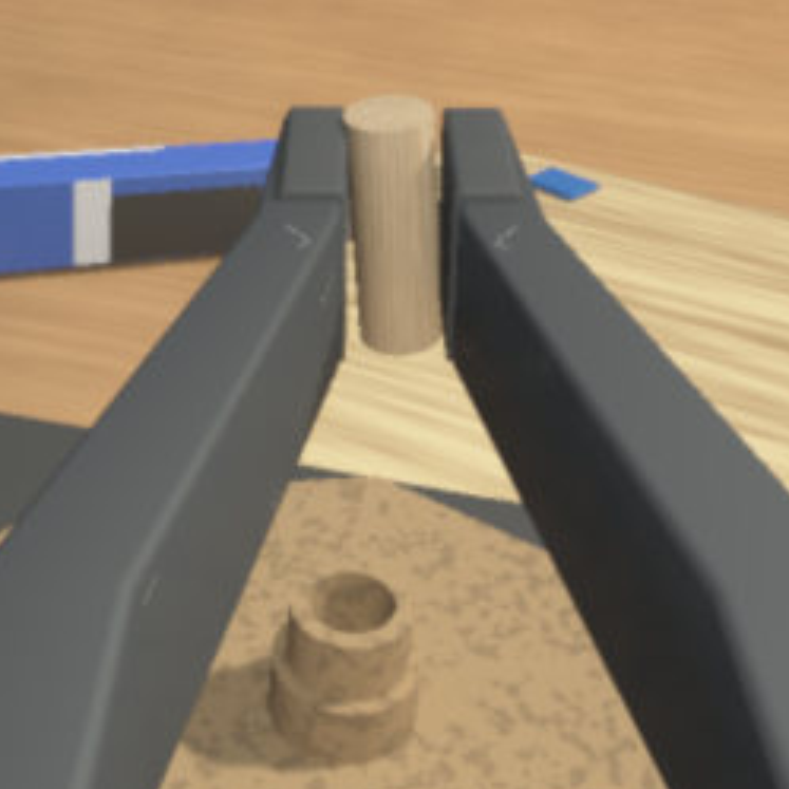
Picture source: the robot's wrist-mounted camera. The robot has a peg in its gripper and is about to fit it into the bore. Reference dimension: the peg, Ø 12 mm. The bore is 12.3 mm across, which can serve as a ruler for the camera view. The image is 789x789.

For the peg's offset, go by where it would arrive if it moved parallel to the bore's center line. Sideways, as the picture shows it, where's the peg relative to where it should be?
Too far right

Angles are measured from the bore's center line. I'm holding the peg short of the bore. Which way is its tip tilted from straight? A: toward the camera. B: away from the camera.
B

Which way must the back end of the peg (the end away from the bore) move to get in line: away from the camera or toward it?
Away from the camera

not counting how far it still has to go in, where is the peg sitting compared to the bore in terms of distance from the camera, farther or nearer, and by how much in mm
farther, 17 mm

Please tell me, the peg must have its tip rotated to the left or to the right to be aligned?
To the left.

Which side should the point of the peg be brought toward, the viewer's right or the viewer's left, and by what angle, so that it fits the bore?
The viewer's left, 7.9°
